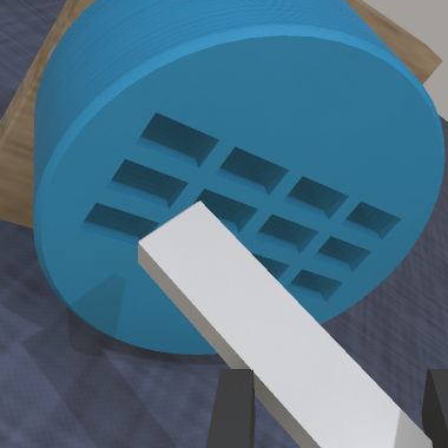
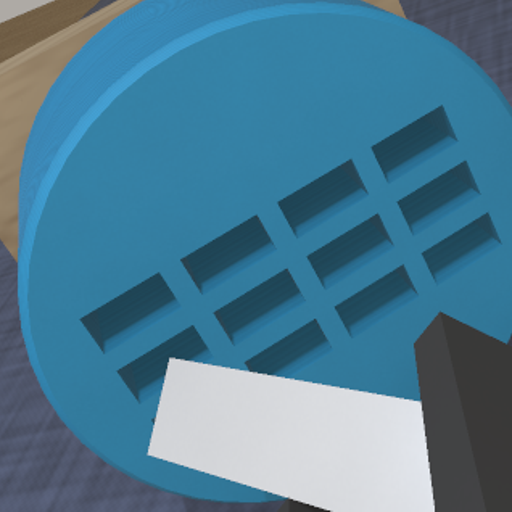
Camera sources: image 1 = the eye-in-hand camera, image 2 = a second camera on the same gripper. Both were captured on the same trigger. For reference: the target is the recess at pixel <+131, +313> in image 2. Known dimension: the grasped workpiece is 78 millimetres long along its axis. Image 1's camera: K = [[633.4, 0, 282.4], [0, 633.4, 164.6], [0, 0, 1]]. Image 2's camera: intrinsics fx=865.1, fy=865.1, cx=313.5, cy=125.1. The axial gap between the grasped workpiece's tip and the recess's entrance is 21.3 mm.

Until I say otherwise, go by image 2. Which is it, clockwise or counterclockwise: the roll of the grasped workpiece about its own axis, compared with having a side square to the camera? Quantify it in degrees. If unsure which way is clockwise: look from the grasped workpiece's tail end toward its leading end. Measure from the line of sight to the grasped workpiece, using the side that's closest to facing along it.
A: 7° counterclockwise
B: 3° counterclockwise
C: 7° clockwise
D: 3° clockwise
B
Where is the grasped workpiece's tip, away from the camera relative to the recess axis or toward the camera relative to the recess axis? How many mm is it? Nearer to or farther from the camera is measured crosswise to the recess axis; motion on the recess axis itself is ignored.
Away, 11.5 mm
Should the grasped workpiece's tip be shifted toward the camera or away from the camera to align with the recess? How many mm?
Toward, 11.5 mm
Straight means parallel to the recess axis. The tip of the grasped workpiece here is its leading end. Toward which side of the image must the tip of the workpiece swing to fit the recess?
Right
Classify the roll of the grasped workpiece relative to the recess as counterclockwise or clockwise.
Counterclockwise
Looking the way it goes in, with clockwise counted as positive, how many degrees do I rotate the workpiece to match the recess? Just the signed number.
+35
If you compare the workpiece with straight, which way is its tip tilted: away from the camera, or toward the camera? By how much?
Away from the camera, 13 degrees
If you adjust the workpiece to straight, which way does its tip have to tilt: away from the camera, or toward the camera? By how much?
Toward the camera, 13 degrees
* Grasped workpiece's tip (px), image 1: x=168, y=229
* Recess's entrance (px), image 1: x=178, y=141
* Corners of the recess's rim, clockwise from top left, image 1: x=156, y=112, x=219, y=139, x=198, y=169, x=134, y=143
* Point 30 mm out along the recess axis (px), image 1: x=200, y=217
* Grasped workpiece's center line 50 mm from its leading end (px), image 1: x=314, y=389
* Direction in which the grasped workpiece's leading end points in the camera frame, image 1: [-0.69, -0.65, 0.31]
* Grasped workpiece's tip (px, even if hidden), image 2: x=175, y=408
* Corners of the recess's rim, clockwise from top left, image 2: x=79, y=319, x=159, y=271, x=182, y=307, x=104, y=354
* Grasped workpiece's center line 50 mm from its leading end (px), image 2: x=369, y=454
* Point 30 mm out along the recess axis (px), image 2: x=150, y=390
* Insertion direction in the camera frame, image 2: [-0.31, -0.28, 0.91]
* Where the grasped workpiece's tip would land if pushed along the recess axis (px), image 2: x=160, y=352
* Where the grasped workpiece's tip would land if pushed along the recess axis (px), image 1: x=155, y=176
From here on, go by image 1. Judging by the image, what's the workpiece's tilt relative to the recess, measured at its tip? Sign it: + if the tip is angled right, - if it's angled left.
-26°
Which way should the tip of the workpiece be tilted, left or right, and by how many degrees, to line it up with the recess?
Right, 26 degrees
